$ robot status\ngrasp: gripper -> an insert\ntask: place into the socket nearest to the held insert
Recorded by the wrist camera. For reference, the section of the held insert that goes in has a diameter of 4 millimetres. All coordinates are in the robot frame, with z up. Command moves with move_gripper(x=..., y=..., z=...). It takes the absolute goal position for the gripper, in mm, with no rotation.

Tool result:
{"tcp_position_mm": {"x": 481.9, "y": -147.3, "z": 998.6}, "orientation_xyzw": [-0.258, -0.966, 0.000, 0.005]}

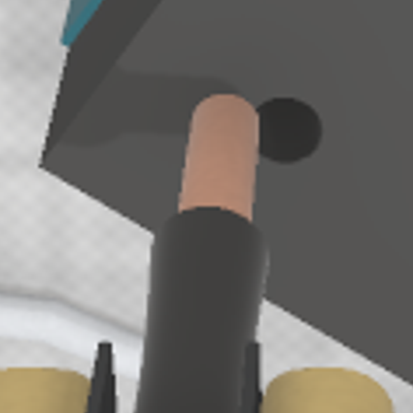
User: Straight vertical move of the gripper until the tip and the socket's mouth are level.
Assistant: move_gripper(x=481.9, y=-147.3, z=996.9)

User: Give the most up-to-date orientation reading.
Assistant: [-0.258, -0.966, 0.000, 0.005]

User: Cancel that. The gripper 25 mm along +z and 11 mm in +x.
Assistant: move_gripper(x=492.9, y=-147.3, z=1023.6)
